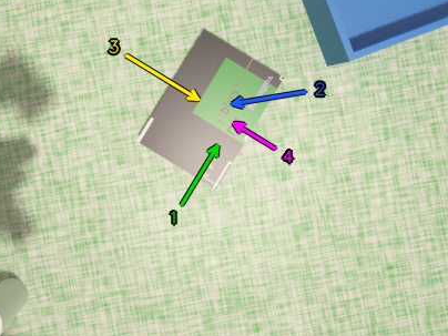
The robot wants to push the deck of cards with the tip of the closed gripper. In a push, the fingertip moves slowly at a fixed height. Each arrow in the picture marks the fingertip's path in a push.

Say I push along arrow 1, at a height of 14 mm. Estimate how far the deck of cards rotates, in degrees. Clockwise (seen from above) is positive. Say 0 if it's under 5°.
-11
